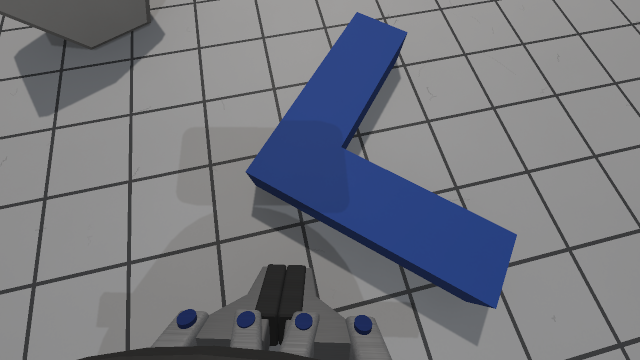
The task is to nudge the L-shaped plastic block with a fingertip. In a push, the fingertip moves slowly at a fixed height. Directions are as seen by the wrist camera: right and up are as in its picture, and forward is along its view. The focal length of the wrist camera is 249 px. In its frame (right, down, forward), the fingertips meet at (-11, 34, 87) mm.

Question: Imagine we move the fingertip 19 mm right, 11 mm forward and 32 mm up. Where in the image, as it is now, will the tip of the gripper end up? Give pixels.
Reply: (339, 186)

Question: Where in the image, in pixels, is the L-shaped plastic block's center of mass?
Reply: (360, 151)

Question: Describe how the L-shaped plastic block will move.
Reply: It slides along with almost no turn.
